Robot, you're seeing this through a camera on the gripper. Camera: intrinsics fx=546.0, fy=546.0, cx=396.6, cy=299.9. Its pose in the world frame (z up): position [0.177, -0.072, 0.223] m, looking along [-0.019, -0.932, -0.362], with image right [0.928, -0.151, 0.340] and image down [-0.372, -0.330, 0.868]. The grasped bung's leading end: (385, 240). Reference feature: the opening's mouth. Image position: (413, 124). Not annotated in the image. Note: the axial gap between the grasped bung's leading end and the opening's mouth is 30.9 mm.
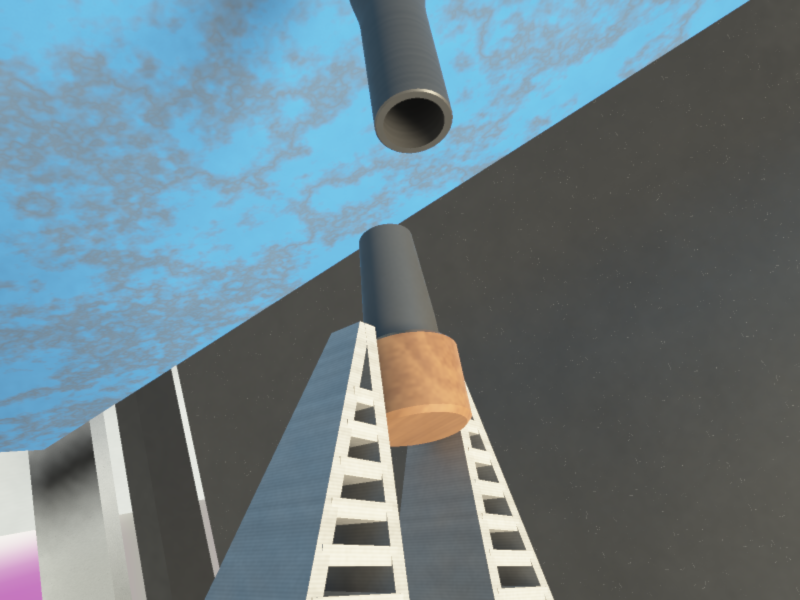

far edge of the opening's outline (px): (416, 147)
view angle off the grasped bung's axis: 53°
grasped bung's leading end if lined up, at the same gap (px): (433, 222)
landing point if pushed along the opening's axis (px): (372, 142)
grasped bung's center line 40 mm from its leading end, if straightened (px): (409, 419)
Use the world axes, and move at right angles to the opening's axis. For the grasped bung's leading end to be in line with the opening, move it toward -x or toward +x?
+x
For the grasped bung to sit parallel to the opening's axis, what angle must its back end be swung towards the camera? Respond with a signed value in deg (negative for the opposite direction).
2
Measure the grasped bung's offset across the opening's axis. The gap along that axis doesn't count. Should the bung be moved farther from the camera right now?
No
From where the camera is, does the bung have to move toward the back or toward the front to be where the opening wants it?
front
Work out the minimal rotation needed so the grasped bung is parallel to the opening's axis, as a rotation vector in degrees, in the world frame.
[-2, -1, 0]
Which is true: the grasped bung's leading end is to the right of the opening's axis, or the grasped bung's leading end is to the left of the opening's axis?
left
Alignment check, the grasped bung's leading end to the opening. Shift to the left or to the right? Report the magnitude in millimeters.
right, 10.7 mm
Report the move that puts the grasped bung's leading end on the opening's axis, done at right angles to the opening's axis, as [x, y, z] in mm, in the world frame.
[10.7, 2.5, 1.6]
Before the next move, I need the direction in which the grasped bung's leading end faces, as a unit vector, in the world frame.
[0.17, -0.17, -0.97]
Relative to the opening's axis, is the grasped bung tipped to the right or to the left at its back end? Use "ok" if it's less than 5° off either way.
ok
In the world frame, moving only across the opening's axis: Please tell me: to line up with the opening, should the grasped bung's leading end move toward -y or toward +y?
+y
